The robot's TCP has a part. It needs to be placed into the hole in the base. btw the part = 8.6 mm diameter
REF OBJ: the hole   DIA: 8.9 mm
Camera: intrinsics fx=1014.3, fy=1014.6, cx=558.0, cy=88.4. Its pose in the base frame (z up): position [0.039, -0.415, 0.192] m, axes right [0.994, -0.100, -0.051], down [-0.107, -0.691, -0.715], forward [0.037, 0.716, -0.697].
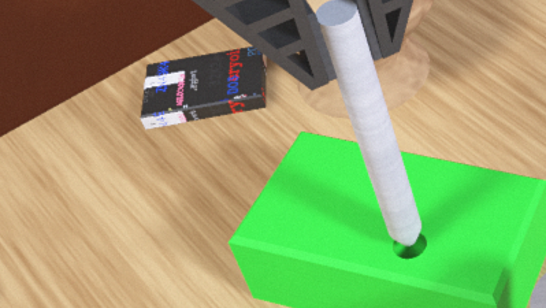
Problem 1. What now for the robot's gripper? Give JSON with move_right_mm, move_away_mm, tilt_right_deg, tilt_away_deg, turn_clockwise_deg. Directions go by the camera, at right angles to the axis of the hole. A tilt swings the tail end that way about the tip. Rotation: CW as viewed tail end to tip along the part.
{"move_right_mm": -0.1, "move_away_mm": -0.7, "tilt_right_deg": 2, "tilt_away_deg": 0, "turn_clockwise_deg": 0}
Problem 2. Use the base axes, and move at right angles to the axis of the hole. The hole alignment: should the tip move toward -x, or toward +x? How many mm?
0.1 mm +x
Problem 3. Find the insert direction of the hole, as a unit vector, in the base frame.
[0.00, 0.00, -1.00]
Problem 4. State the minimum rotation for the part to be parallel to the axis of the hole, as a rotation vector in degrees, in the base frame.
[-1, 2, 0]
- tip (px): (408, 239)
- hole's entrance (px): (409, 245)
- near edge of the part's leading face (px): (410, 245)
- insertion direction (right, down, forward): [0.05, 0.72, 0.70]
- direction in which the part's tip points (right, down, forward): [0.09, 0.70, 0.71]
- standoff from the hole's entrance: 1.4 mm
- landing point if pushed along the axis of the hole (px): (409, 242)
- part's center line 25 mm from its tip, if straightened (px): (392, 176)
